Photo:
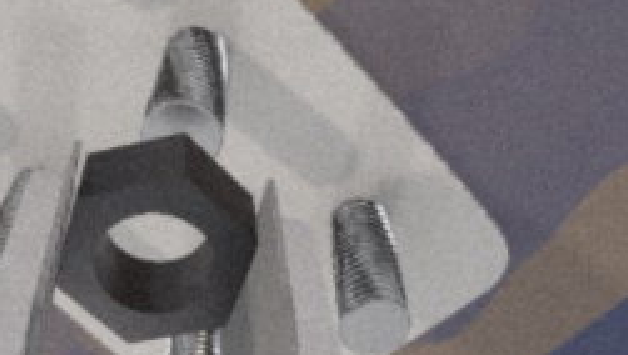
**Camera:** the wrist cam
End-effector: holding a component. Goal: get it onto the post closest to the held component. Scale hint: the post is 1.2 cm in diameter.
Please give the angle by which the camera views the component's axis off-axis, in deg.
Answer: 31
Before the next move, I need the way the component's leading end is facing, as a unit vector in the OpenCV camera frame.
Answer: [0.05, -0.43, 0.90]
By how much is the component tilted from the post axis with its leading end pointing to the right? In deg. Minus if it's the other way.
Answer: -5
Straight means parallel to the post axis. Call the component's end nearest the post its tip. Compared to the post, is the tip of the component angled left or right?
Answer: Left.
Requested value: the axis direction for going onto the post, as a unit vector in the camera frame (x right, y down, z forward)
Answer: [0.13, -0.44, 0.89]
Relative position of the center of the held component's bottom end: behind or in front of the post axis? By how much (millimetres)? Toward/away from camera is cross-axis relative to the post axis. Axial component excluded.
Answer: 2 mm in front
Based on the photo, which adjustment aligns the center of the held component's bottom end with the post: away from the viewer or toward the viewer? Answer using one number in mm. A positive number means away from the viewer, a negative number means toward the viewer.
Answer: 2
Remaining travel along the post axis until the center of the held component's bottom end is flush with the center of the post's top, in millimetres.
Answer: 23 mm
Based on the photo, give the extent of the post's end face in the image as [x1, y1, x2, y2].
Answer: [139, 102, 221, 176]
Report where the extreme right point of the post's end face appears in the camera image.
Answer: x=221, y=148
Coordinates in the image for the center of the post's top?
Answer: x=180, y=139
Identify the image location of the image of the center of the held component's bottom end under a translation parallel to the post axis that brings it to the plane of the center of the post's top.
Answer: x=177, y=127
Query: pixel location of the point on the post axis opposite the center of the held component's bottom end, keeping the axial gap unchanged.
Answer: x=161, y=229
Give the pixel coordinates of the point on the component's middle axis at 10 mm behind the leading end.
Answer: x=154, y=264
